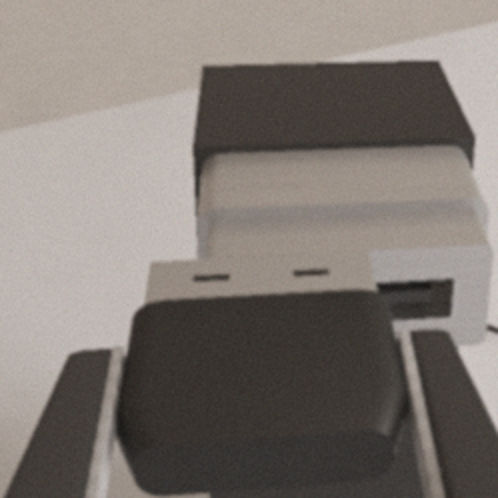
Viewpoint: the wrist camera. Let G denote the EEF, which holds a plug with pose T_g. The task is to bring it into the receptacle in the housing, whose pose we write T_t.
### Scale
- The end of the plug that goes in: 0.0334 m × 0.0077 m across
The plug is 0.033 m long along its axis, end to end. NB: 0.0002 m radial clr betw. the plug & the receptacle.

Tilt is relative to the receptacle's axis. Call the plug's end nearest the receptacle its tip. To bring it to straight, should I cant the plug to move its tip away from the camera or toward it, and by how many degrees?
Tip away from the camera, 4°
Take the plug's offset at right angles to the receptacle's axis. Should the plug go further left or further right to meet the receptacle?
right
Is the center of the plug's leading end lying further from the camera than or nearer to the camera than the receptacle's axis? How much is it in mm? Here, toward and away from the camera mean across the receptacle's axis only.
Nearer, 9.4 mm
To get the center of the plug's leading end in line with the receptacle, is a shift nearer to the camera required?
No
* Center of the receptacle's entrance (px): (351, 303)
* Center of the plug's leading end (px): (261, 274)
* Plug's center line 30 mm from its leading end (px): (265, 441)
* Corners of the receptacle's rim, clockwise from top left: (245, 288), (454, 277), (451, 317), (246, 329)
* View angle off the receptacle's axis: 40°
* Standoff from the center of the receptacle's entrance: 2.2 mm
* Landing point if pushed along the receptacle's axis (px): (261, 265)
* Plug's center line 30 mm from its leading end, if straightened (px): (264, 430)
